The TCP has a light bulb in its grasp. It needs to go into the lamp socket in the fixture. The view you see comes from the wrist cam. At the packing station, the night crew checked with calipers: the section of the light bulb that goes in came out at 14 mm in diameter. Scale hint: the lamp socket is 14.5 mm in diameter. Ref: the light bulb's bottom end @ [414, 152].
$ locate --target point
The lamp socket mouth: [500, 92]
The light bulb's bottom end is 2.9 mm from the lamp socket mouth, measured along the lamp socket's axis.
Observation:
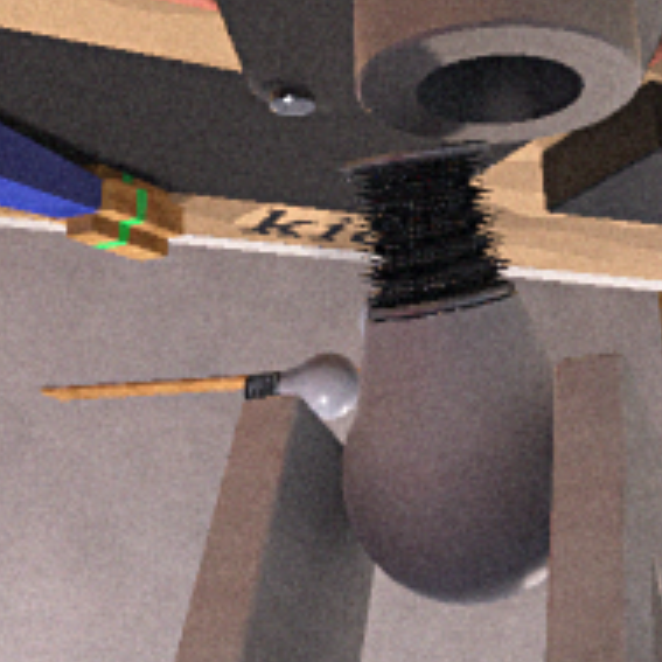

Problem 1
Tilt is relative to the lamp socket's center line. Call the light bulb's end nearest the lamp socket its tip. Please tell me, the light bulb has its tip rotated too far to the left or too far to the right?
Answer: Too far to the left.
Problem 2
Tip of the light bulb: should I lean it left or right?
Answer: Right.
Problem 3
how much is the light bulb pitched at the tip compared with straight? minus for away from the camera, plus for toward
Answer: +19°
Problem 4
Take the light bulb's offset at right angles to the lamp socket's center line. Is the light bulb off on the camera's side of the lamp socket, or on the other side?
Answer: the other side
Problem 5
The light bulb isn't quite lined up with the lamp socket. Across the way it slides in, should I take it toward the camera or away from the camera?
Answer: toward
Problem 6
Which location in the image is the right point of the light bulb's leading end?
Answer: [488, 139]
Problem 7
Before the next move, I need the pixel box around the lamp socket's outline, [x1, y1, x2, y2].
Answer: [416, 54, 584, 124]
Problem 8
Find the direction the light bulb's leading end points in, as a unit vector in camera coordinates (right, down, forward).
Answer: [-0.18, -0.98, -0.01]
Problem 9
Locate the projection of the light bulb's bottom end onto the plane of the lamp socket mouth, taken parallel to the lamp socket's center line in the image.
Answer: [413, 122]
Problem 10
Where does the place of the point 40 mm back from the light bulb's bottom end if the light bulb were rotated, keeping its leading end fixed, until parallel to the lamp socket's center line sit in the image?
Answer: [429, 634]
